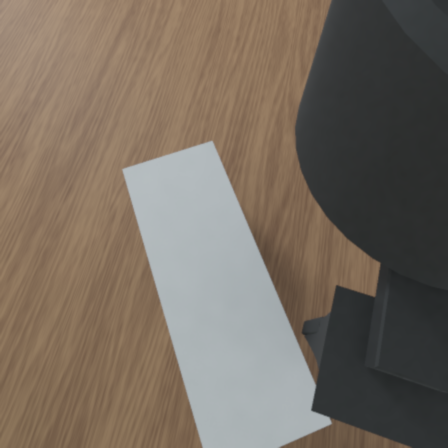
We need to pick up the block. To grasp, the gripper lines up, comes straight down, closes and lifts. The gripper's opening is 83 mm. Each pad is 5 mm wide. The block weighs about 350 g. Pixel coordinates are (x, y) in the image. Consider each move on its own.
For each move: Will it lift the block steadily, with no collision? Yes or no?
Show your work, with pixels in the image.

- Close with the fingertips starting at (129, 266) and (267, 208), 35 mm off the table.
Way in: clear.
The fingers overlap it by 13 mm from their tips.
Width at the pads: 53 mm
Once gripped, the pads press on it about 5° from head-on.
Weight: about 350 g
Center of mass: (213, 286), 26 mm horizontally from the middle of where it's gripped
The pads can hold that.
Answer: Yes

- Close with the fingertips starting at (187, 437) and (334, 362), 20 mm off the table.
Way in: clear.
The fingers overlap it by 28 mm from their tips.
Width at the pads: 53 mm
Once gripped, the pads press on it head-on.
Weight: about 350 g
Center of mass: (213, 286), 62 mm horizontally from the middle of where it's gripped
The pads can hold that.
Answer: Yes

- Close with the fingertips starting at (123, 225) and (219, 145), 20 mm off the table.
Way in: clear.
The fingers overlap it by 28 mm from their tips.
They meet a corner or a slope.
That's too steep for friction to hold.
Answer: No
